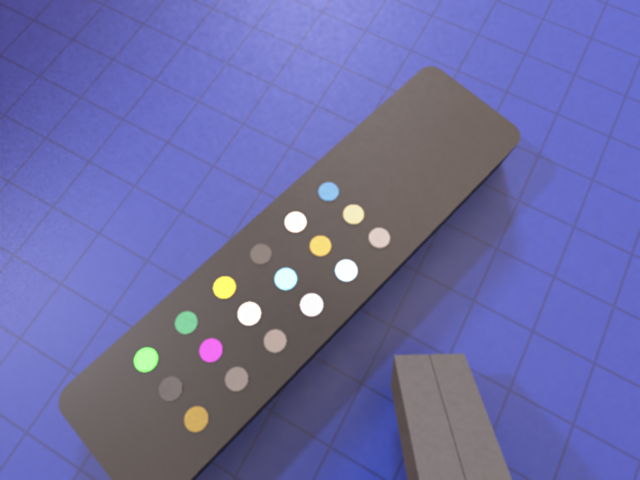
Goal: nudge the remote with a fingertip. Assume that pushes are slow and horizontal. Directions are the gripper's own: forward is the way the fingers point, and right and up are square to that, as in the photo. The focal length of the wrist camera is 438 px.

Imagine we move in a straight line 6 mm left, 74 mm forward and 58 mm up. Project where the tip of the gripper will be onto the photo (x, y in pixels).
[387, 117]

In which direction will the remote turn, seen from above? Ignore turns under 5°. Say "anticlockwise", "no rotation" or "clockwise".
anticlockwise

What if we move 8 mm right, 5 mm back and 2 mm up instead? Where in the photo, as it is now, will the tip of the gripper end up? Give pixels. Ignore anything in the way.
[455, 376]

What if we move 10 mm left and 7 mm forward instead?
[391, 354]

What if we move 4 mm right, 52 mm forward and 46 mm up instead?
[420, 168]
